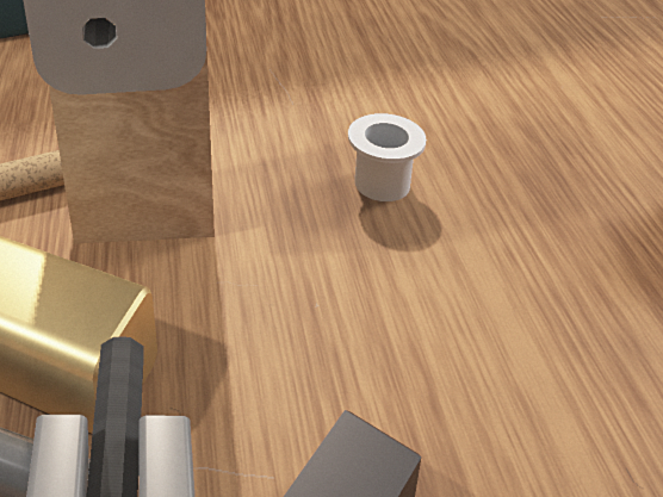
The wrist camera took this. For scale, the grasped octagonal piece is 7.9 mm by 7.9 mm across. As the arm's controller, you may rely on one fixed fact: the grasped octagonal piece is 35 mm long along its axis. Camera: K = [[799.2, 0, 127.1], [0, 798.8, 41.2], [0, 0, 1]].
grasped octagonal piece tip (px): (122, 349)
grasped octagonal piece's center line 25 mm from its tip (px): (113, 485)
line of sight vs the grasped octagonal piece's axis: 54.0°
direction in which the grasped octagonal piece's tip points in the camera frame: [0.05, -0.54, 0.84]
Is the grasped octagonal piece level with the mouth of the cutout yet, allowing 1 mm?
no
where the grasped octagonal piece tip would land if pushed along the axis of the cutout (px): (130, 84)
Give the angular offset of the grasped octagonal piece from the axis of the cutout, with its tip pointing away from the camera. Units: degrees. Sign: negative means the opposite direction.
-2.9
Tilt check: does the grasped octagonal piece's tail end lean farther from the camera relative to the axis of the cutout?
yes
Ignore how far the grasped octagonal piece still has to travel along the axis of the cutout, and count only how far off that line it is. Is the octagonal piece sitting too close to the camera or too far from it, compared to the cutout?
Too far
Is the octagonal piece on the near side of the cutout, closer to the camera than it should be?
No
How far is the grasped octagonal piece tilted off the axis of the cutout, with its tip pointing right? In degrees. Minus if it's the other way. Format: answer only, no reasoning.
+1.9
